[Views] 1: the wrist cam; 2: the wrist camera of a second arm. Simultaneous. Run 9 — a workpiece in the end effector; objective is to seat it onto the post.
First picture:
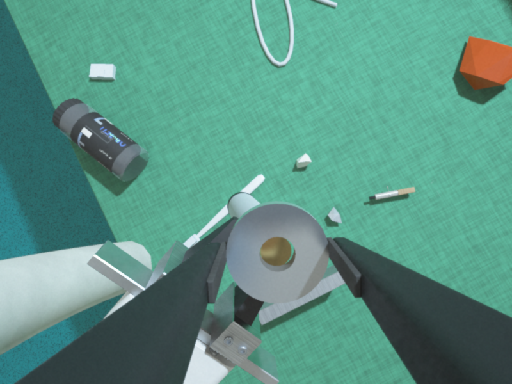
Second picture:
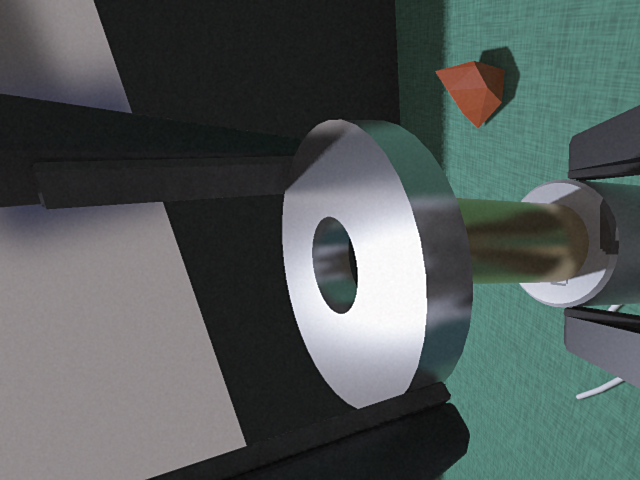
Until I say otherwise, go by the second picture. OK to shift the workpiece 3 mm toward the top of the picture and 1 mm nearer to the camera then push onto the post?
Not yet. Swing the workpiece's rear end 7° toward the top of the picture and 6° further from the camera, pivoting on its leading end. Then make that move, and push it straight on.
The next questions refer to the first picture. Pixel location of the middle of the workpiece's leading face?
(276, 249)
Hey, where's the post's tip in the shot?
(276, 251)
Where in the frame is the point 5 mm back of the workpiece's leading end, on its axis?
(277, 253)
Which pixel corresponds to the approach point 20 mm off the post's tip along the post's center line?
(289, 268)
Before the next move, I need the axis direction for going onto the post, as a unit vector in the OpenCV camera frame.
[-0.16, -0.11, 0.98]
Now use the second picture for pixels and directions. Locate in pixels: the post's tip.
(416, 240)
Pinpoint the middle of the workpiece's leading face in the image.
(371, 259)
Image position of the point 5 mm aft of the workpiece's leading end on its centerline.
(339, 264)
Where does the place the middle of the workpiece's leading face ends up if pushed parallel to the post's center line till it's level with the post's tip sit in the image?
(411, 259)
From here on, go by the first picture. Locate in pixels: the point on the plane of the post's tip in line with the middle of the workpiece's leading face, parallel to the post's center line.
(273, 245)
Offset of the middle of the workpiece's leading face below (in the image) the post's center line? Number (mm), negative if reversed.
-3
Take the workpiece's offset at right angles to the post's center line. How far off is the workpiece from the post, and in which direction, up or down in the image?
3 mm up
